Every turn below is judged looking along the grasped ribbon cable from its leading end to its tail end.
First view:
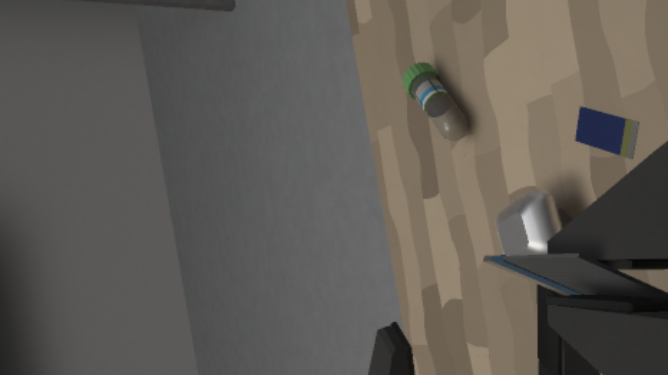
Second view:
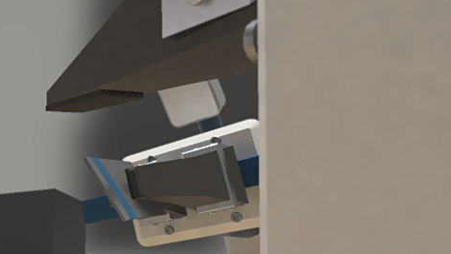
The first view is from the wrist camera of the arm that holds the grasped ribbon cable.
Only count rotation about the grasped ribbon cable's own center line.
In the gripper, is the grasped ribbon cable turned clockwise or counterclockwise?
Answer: counterclockwise
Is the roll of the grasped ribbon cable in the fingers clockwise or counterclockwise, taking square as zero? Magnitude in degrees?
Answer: 22° counterclockwise
